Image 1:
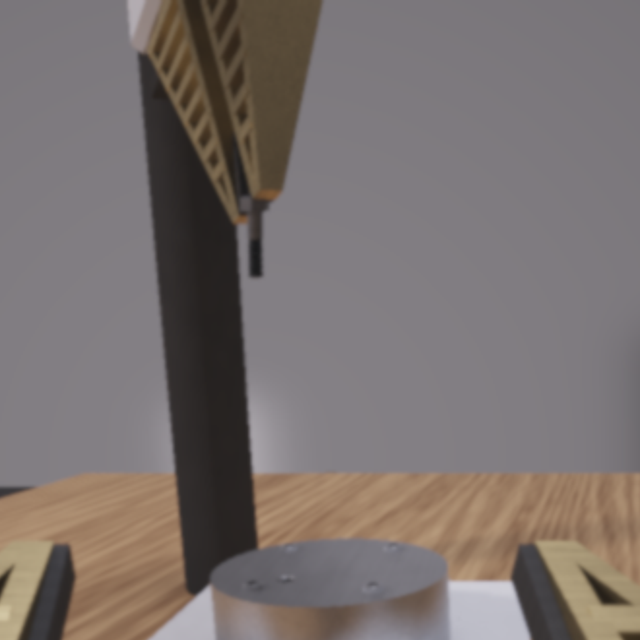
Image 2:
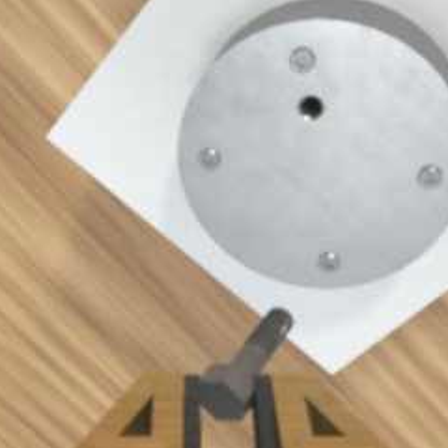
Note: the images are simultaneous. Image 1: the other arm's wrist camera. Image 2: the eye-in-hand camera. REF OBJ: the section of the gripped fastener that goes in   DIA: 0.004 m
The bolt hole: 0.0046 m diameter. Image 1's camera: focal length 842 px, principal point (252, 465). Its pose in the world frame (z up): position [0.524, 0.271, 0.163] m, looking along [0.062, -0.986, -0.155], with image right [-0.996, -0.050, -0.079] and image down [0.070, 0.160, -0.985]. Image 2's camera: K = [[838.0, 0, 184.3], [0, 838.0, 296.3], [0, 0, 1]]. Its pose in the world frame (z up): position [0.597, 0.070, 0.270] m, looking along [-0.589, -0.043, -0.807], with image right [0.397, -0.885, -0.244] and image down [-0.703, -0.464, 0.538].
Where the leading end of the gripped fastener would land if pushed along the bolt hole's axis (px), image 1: (278, 574)
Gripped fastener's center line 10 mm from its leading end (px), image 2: (251, 358)
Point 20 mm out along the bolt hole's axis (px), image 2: (298, 144)
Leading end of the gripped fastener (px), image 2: (280, 318)
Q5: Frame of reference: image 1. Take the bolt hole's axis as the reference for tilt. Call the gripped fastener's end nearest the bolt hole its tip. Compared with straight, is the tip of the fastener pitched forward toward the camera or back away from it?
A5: The tip is pitched back away from the camera.
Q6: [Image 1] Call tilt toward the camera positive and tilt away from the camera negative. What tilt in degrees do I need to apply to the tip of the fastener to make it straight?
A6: +12°
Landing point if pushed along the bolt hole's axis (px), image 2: (336, 111)
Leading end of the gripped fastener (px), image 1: (255, 276)
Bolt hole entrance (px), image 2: (311, 107)
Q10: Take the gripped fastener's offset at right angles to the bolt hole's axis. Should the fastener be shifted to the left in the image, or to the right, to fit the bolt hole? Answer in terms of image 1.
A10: It should be shifted to the right.
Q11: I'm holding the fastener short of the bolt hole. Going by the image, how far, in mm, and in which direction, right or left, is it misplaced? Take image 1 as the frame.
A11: 2 mm, left
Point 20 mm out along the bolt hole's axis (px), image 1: (280, 504)
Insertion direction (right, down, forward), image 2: [0.24, -0.54, 0.81]
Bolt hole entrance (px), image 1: (285, 579)
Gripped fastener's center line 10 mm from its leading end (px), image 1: (255, 236)
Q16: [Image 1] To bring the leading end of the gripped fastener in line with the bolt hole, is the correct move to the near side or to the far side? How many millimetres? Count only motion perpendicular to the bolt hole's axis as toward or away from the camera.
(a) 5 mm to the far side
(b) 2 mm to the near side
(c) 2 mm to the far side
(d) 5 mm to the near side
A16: d
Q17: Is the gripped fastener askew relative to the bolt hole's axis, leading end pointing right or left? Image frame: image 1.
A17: Left
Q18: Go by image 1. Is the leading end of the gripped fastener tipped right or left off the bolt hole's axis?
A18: Left
